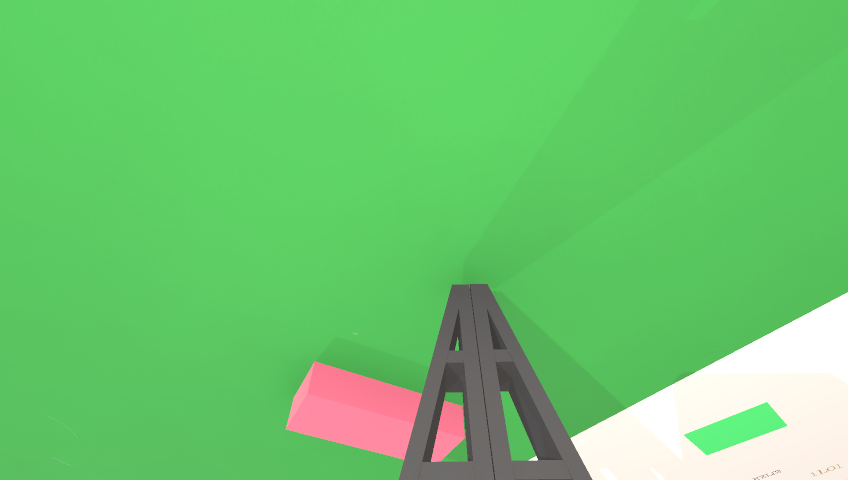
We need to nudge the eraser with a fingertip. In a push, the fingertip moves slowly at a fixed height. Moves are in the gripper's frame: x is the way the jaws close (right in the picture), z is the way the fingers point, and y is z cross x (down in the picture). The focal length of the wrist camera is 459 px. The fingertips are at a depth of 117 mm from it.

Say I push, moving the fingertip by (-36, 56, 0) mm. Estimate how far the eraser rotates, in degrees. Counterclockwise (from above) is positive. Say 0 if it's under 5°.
32
